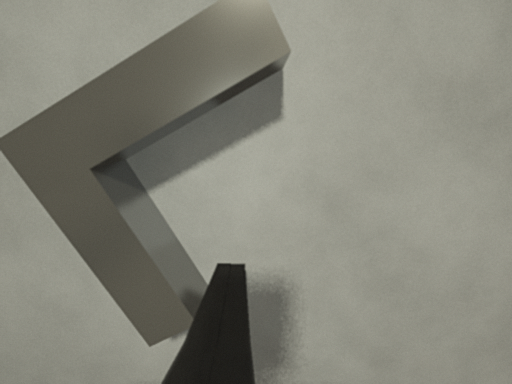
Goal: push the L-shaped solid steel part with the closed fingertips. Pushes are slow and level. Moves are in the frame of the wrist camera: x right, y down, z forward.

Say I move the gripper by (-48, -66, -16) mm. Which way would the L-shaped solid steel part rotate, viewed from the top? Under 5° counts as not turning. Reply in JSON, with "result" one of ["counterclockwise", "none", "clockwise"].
{"result": "none"}

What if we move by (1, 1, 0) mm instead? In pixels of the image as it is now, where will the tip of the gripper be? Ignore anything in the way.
(233, 274)
